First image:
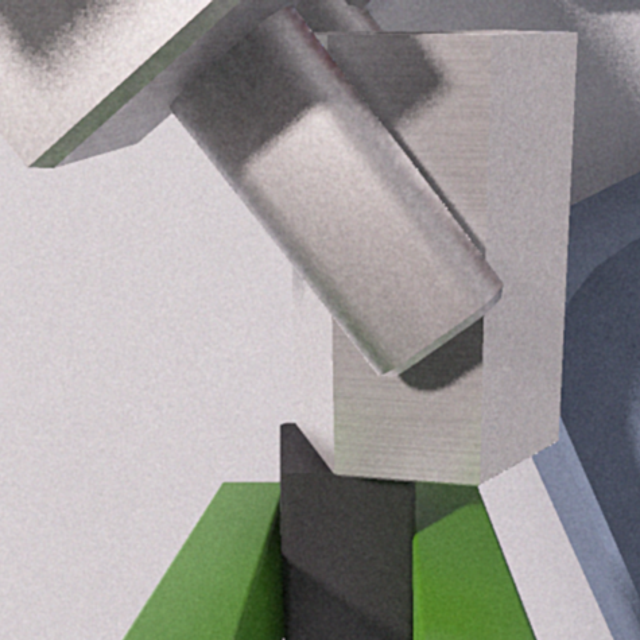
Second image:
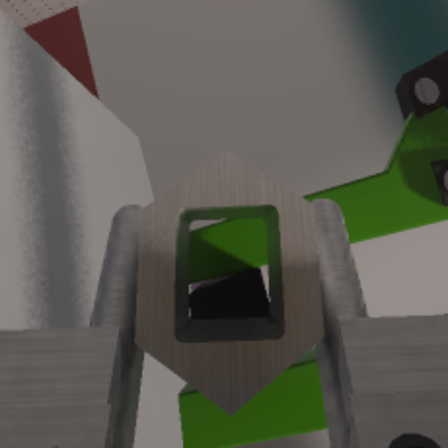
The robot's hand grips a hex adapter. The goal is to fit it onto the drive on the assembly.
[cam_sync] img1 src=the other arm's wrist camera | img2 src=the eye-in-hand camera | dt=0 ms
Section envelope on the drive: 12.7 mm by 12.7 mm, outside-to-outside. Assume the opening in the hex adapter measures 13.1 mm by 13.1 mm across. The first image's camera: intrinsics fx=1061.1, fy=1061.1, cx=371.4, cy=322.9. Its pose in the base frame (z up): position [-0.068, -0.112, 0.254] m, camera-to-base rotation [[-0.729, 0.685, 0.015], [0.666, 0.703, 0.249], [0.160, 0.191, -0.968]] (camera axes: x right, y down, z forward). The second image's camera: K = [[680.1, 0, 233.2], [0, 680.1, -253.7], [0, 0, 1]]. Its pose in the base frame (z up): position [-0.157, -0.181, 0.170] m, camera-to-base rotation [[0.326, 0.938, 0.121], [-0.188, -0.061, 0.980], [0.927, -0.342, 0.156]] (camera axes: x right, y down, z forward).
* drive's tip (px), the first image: (344, 444)
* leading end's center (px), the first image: (424, 434)
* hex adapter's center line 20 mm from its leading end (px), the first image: (426, 231)
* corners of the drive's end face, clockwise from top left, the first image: (279, 422), (401, 418), (417, 468), (279, 473)
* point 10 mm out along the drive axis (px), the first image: (343, 346)
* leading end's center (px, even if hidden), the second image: (228, 267)
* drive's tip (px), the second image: (234, 327)
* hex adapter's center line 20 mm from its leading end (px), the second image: (228, 268)
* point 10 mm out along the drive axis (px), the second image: (235, 332)
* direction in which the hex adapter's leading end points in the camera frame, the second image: [-0.01, 0.60, 0.80]
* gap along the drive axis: 1 mm
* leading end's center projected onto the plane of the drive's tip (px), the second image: (228, 267)
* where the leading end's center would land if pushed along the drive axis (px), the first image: (424, 446)

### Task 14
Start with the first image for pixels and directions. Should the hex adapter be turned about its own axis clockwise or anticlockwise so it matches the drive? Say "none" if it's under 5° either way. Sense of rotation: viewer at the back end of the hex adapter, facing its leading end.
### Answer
anticlockwise

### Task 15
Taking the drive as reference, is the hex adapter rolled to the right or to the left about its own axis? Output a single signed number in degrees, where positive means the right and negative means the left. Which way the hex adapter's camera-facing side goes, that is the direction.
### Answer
-16

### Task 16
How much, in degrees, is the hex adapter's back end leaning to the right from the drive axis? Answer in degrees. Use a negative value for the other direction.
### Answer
0
